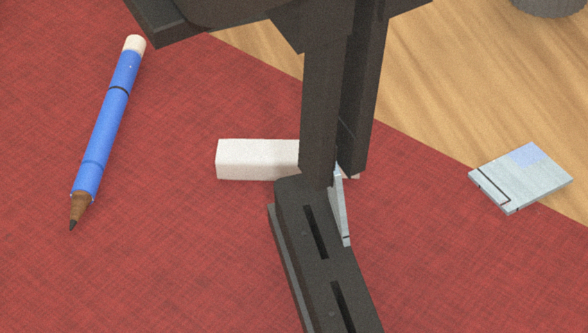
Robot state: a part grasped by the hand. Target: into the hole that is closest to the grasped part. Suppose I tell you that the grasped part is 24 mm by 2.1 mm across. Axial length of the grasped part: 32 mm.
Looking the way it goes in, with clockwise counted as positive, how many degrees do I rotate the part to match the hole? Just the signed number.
-4
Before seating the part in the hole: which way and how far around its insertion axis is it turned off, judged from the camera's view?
clockwise 4°
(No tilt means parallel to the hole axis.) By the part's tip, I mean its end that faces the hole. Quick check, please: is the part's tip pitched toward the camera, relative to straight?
Yes
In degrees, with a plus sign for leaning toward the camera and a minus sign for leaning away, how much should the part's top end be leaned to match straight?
+4°
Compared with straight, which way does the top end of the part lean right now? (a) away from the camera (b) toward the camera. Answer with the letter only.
a
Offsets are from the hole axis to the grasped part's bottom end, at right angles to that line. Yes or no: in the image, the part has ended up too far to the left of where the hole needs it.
No
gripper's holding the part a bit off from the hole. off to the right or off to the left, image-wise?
to the right
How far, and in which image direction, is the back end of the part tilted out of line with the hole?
5° to the left
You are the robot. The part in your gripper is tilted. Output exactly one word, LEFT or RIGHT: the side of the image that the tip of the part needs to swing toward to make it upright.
LEFT
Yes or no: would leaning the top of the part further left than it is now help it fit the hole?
no
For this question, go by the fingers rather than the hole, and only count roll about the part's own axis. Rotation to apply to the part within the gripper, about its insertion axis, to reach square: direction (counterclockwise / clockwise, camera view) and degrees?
counterclockwise, 19°
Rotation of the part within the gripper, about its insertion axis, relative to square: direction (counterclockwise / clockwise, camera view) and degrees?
clockwise, 19°
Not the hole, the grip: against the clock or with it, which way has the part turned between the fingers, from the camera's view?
with
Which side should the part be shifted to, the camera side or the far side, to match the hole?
The camera side, 2 mm.
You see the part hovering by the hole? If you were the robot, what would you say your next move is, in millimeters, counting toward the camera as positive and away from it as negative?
+2 mm
